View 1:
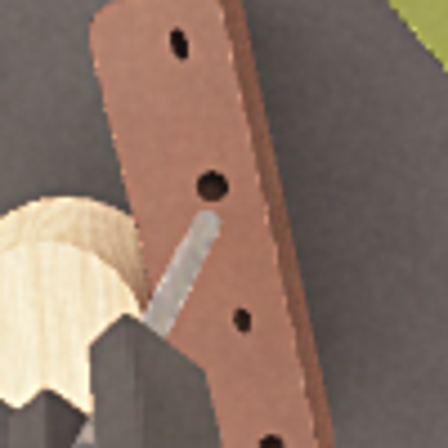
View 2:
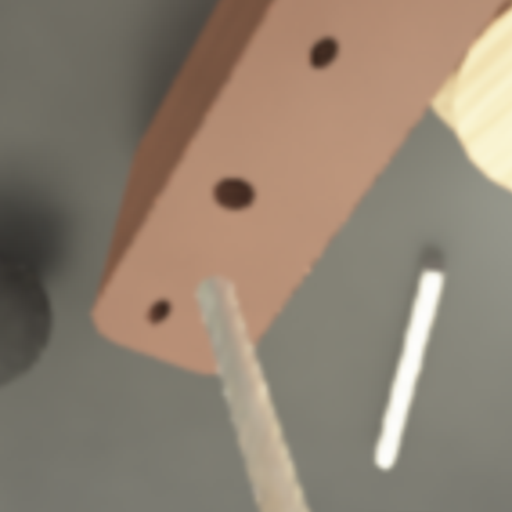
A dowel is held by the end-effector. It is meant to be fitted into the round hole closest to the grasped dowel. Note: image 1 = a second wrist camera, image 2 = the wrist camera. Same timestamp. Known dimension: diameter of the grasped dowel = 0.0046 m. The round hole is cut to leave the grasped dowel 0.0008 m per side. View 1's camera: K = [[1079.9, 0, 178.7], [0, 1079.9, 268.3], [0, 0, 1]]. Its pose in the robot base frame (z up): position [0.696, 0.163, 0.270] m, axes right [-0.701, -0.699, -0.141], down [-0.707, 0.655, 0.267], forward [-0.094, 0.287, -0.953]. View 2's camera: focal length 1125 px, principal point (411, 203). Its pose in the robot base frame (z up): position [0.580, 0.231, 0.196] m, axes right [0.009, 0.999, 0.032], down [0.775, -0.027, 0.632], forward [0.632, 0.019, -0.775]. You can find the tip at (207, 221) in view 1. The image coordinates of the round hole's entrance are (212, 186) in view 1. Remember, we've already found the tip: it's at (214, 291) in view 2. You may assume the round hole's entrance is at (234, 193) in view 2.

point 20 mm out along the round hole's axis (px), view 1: (199, 208)
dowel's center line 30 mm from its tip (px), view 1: (158, 318)
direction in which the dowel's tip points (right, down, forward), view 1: [0.27, -0.52, 0.81]
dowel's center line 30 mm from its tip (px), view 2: (264, 450)
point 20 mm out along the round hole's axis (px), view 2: (220, 288)
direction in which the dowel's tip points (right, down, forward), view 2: [-0.32, -0.51, 0.80]
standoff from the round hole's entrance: 23.0 mm
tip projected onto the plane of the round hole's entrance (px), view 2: (230, 181)
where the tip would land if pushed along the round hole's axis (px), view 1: (221, 194)
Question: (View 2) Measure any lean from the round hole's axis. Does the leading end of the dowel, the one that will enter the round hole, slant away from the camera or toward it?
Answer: away
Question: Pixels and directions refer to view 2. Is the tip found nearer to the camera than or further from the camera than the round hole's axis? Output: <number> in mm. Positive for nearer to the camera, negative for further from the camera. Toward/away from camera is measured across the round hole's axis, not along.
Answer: +2.3
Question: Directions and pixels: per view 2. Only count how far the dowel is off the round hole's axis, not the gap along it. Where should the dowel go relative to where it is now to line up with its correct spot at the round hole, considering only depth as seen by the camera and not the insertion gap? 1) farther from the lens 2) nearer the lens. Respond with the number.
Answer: 1
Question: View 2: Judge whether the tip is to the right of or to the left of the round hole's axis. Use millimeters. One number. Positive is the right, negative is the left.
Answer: -0.7
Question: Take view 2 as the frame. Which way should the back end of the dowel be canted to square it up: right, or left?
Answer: It should be canted left.
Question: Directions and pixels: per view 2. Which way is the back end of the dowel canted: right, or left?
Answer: It's canted right.
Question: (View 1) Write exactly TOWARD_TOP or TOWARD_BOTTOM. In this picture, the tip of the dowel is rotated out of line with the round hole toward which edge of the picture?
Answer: TOWARD_TOP
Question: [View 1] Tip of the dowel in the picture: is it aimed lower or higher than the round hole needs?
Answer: higher
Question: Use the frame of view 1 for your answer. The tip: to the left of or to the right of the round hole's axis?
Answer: right
